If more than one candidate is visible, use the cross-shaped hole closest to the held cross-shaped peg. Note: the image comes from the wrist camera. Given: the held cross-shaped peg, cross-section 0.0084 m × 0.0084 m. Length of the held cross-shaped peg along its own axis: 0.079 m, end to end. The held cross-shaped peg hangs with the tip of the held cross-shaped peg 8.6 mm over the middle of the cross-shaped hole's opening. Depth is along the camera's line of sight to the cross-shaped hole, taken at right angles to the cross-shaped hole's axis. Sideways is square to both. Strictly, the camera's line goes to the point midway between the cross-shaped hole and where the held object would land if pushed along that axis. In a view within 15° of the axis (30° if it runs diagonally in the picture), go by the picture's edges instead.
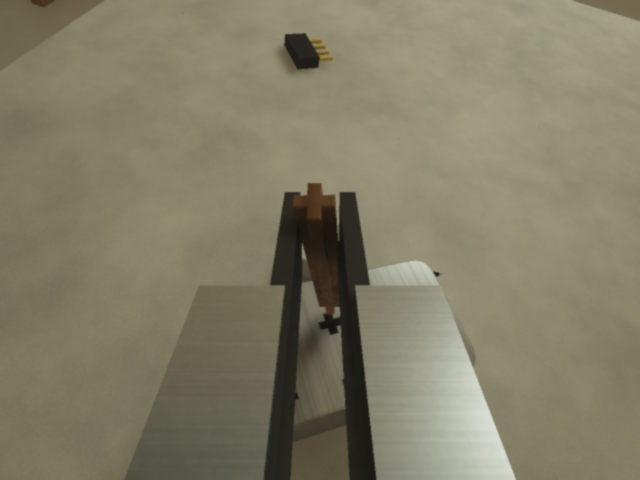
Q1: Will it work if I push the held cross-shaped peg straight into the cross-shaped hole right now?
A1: Not yet. Swing the held cross-shaped peg's top 7° to the right and 16° further from the camera, pivoting on its bottom. Twist it 18° anticlockwise, as seen from its top. Move the held cross-shaped peg 2.6 mm to the right and 3.1 mm nearer to the camera. Then guide it straight in.
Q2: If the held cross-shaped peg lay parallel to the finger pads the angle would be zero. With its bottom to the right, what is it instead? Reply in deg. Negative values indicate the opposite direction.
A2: 4
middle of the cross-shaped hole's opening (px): [330, 323]
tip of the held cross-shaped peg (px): [330, 303]
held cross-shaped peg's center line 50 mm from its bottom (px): [322, 254]
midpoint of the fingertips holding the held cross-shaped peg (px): [320, 232]
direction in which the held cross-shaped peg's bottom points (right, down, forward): [0.06, 0.39, 0.92]
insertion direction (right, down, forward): [-0.15, 0.58, 0.80]
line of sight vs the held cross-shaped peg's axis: 15°
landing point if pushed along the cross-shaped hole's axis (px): [326, 313]
